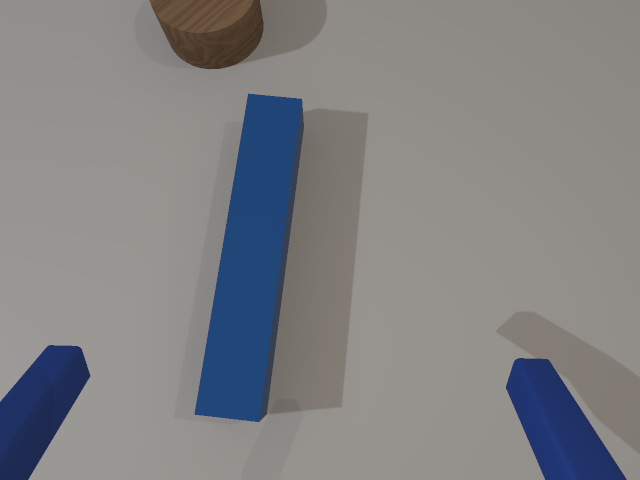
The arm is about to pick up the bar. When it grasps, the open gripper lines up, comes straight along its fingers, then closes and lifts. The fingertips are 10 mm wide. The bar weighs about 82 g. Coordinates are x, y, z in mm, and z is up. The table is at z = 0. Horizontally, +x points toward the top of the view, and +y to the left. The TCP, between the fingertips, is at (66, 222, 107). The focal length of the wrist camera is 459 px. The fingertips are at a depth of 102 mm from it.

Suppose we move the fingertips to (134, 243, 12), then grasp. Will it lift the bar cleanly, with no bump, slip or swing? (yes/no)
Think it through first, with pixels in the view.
Open fingertips: (160, 208) and (364, 213)
Their height above the table: 12 mm
Way in: clear.
The fingers overlap it by 25 mm from their tips.
Width at the pads: 26 mm
Once gripped, the pads press on it head-on.
Weight: about 82 g
Center of mass: (257, 249)
The pads can hold that.
Answer: yes
